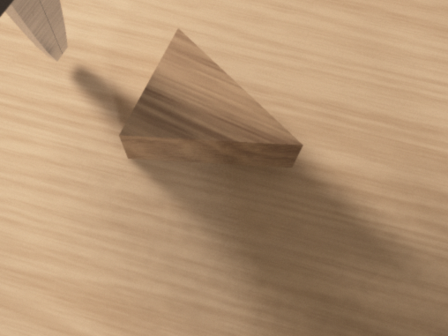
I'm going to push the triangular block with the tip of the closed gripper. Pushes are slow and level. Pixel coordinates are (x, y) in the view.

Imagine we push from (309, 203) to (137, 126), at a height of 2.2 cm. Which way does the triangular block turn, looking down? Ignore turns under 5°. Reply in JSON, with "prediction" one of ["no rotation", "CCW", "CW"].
{"prediction": "CW"}
